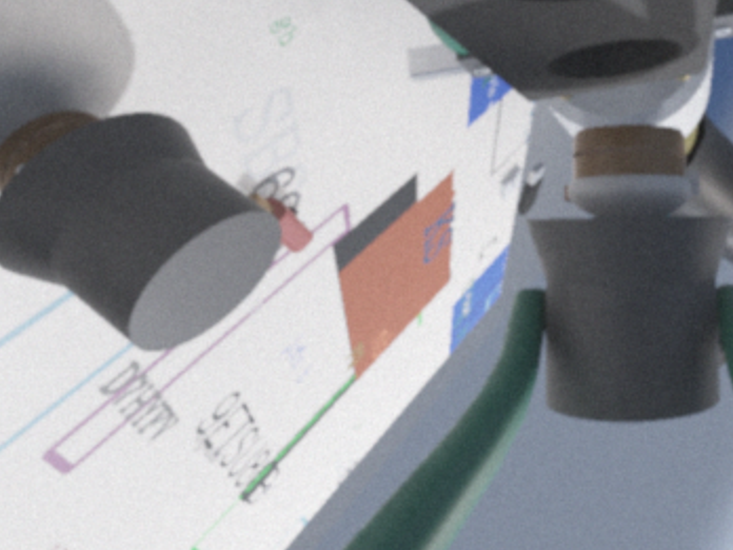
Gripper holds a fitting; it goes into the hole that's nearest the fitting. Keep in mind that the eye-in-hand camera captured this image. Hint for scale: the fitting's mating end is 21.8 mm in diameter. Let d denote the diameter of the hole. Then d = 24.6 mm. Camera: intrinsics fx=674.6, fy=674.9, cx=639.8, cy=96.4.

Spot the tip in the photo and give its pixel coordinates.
(629, 132)

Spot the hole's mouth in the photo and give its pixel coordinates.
(615, 60)

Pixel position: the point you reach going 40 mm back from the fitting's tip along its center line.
(632, 345)

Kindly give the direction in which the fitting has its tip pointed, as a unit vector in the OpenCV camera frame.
[-0.02, -0.98, 0.19]

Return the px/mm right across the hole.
5.6

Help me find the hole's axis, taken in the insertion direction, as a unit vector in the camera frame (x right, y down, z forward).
[-0.15, -0.97, 0.19]

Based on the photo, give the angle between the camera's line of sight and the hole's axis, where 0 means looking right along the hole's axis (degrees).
75°

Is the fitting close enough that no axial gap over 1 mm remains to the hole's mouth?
no

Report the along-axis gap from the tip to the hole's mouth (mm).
11.2 mm

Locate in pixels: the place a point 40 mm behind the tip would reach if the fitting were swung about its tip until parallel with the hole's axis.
(661, 343)

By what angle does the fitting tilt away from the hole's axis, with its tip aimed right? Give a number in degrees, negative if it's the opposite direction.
8

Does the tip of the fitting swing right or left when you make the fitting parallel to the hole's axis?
left

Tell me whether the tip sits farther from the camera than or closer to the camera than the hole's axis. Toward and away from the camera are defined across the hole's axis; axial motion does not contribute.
farther

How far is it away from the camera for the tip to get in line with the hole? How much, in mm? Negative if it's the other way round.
-14.2

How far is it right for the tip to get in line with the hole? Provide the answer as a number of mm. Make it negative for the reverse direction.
-0.5
